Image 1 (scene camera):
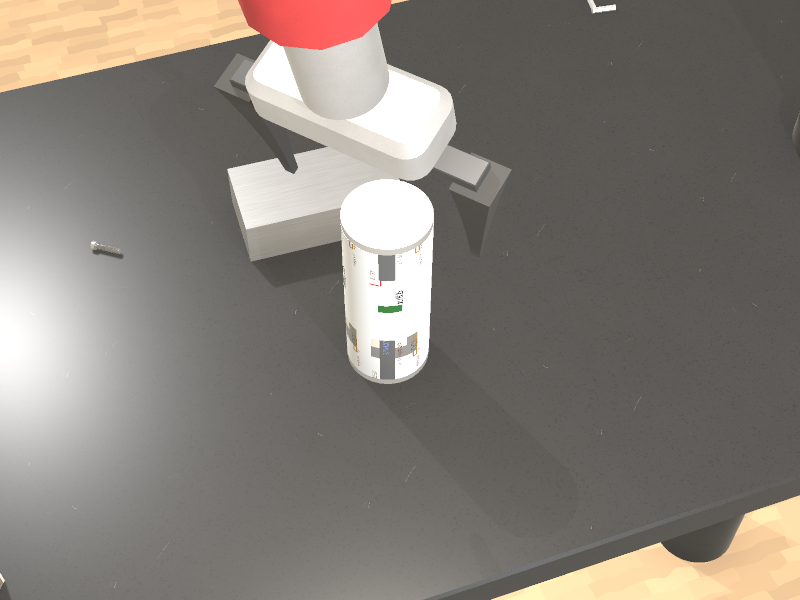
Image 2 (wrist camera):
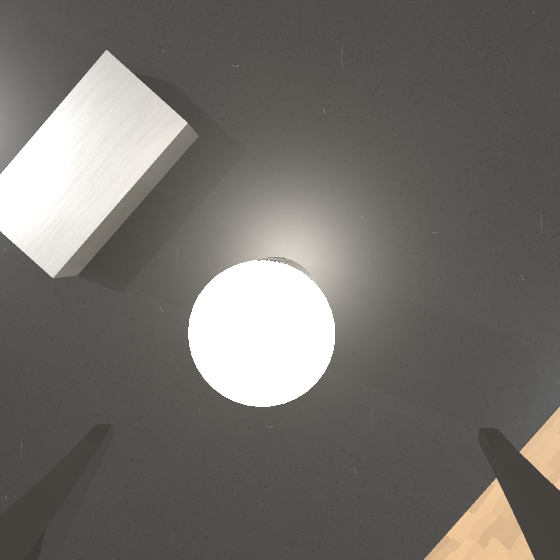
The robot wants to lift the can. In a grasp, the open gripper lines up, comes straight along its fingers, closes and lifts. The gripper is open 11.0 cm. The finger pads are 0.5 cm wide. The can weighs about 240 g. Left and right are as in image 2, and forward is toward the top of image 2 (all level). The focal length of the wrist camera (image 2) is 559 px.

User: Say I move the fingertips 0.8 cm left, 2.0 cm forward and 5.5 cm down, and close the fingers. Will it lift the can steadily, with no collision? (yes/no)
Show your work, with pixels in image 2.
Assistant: Open fingertips: [137, 337] and [413, 339]
Their height above the table: 11.2 cm
Way in: clear.
The fingers overlap it by 2.3 cm from their tips.
Width at the pads: 5.2 cm
Once gripped, the pads press on it about 5° from head-on.
Weight: about 240 g
Center of mass: [269, 313]
The pads can hold that.
Answer: yes

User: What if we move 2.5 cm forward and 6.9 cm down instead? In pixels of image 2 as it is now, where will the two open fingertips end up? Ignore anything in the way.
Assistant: [165, 321] and [426, 322]

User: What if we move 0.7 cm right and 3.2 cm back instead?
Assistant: [139, 532] and [501, 538]

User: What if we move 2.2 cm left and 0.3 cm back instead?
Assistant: [43, 437] and [405, 441]

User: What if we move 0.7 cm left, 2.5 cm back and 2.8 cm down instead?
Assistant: [119, 474] and [429, 478]

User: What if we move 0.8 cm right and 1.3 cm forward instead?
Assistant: [141, 388] and [508, 392]

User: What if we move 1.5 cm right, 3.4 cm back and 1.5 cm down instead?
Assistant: [174, 516] and [507, 521]

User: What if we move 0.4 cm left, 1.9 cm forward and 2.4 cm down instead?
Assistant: [123, 354] and [444, 356]
